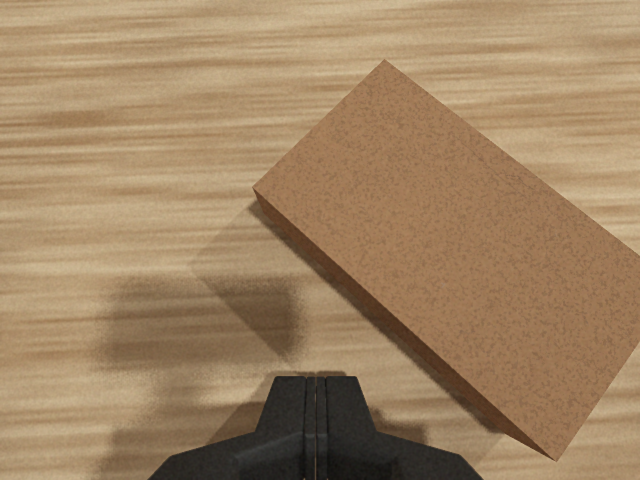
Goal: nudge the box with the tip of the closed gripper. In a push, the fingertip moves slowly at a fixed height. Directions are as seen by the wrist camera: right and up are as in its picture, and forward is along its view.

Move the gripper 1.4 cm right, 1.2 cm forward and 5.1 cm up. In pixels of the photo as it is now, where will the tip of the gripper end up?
(361, 221)

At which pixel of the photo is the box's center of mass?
(444, 244)

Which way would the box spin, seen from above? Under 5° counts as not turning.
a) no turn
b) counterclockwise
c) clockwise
c

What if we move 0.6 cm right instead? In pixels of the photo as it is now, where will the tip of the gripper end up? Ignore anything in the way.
(338, 397)

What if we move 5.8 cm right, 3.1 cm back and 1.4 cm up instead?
(600, 390)
